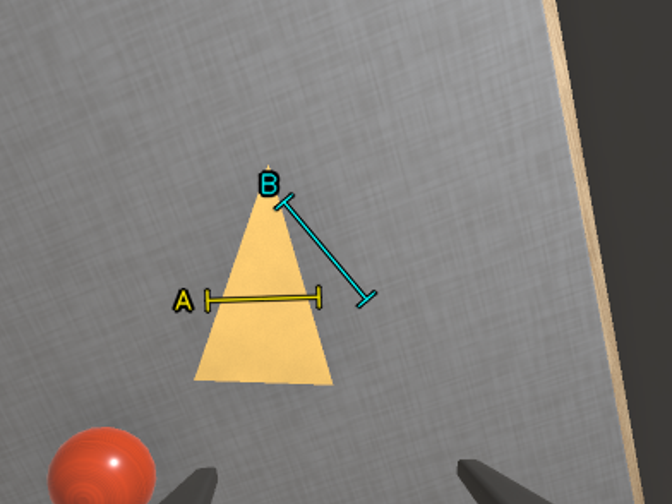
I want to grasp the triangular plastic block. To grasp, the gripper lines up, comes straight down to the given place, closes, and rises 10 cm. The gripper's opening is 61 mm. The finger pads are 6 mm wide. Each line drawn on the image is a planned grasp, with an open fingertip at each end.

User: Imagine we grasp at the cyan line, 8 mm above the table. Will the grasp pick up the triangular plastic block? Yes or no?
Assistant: No
